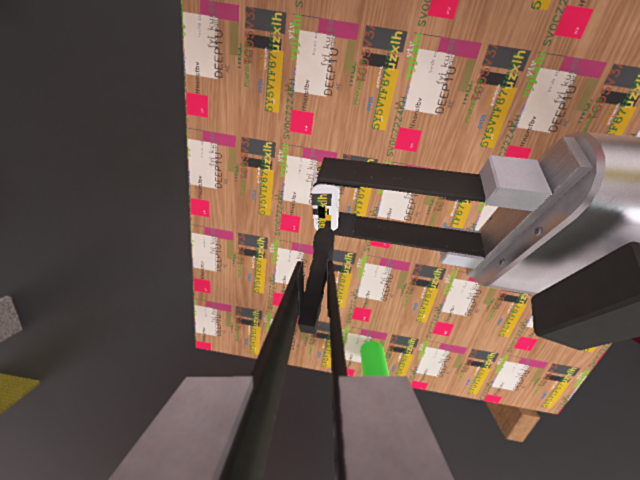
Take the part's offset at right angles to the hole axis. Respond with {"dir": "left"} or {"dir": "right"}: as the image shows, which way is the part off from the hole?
{"dir": "right"}

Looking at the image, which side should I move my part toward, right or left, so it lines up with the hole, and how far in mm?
Left, 5 mm

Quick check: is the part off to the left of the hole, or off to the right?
It's off to the right.

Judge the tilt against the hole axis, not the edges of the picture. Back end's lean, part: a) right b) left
b
